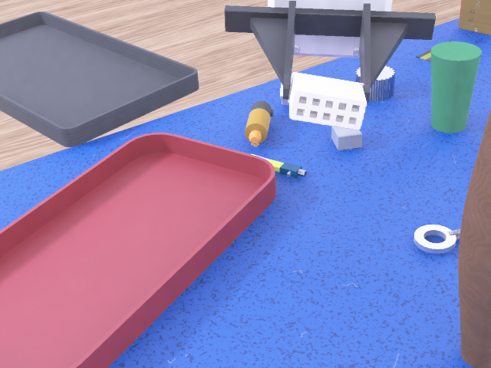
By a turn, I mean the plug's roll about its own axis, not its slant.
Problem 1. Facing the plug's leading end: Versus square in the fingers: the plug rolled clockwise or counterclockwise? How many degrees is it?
8° clockwise
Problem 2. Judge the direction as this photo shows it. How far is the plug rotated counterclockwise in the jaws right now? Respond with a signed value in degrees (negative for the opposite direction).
-8
